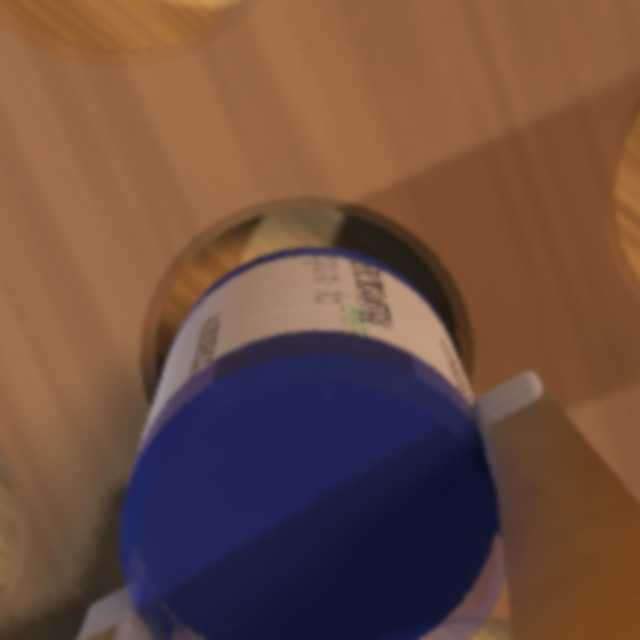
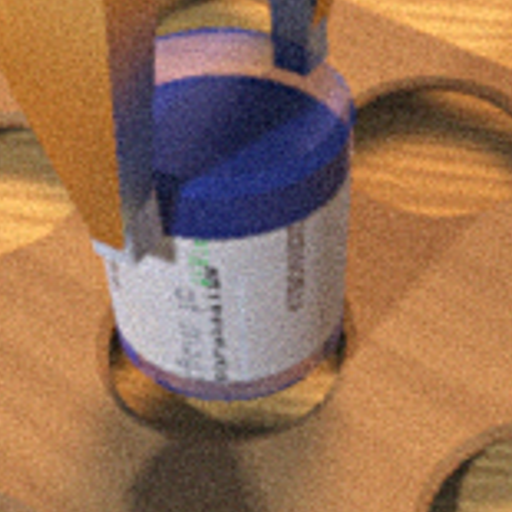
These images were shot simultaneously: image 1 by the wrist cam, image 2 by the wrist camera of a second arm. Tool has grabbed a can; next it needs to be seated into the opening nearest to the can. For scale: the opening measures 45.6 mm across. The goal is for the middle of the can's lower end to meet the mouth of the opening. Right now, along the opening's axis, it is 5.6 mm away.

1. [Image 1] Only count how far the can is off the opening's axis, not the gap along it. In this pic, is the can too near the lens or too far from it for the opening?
Too far
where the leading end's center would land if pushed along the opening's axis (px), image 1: (313, 368)
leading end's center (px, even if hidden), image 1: (312, 382)
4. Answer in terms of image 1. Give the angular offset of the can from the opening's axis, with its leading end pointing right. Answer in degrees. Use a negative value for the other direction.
-2
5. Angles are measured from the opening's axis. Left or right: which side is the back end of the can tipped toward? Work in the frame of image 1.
Right
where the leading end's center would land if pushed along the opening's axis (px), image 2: (234, 337)
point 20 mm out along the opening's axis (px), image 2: (217, 263)
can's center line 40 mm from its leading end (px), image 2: (219, 148)
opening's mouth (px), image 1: (308, 361)
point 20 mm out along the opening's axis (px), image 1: (303, 413)
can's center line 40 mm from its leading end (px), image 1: (317, 508)
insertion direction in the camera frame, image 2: [0.01, 0.64, 0.77]
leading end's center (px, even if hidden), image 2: (231, 319)
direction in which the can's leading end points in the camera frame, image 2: [-0.02, 0.66, 0.75]
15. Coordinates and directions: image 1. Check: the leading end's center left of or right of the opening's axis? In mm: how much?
right, 1 mm
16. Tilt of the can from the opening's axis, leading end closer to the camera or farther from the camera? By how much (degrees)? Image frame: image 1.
farther, 1°
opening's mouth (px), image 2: (227, 335)
